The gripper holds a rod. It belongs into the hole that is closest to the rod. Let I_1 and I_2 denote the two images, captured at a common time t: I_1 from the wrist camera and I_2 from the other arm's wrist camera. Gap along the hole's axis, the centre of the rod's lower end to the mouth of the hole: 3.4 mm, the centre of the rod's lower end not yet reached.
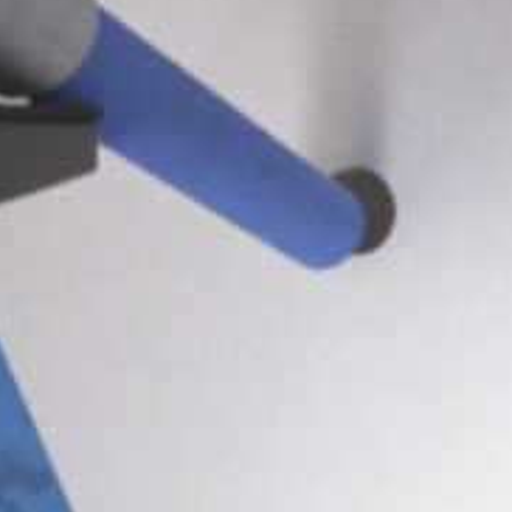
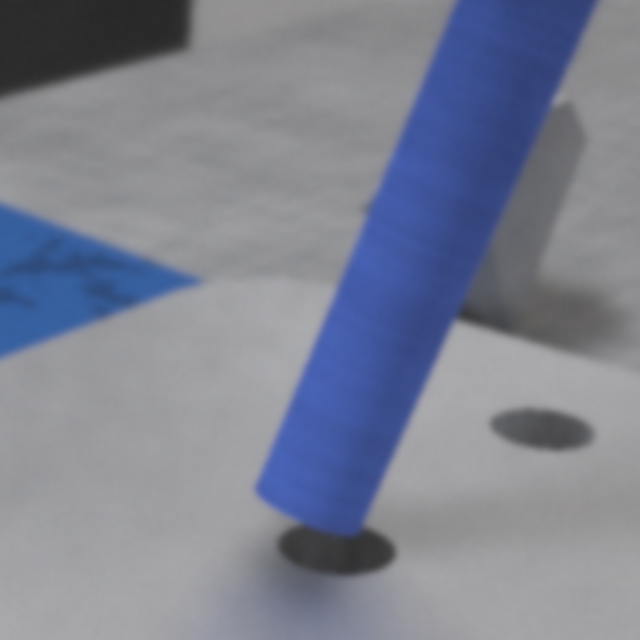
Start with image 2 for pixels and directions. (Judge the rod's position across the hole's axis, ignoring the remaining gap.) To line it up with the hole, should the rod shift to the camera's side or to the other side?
the camera's side
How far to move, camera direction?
1.3 mm toward the camera.
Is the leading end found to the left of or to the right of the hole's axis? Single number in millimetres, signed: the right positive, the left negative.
-3.4
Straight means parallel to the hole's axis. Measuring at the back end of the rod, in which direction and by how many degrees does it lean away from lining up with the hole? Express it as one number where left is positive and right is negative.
-16°
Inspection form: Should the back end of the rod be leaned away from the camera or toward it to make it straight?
The back end should be leaned 10° toward the camera.
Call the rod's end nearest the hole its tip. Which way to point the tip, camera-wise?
Away from the camera.
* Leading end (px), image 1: (324, 229)
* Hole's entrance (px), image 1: (355, 211)
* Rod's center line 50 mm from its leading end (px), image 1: (113, 86)
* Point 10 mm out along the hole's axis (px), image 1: (321, 213)
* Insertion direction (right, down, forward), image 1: [0.28, 0.01, 0.96]
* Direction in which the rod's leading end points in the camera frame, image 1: [0.27, 0.34, 0.90]
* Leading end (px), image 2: (307, 508)
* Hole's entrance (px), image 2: (336, 547)
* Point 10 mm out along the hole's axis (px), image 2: (348, 456)
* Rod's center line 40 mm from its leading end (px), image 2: (479, 110)
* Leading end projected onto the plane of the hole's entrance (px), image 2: (304, 538)
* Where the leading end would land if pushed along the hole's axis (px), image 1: (336, 228)
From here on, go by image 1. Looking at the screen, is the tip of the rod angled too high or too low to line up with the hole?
Too low
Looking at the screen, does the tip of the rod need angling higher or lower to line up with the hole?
Higher
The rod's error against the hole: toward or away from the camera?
Away
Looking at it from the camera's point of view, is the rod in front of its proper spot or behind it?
behind
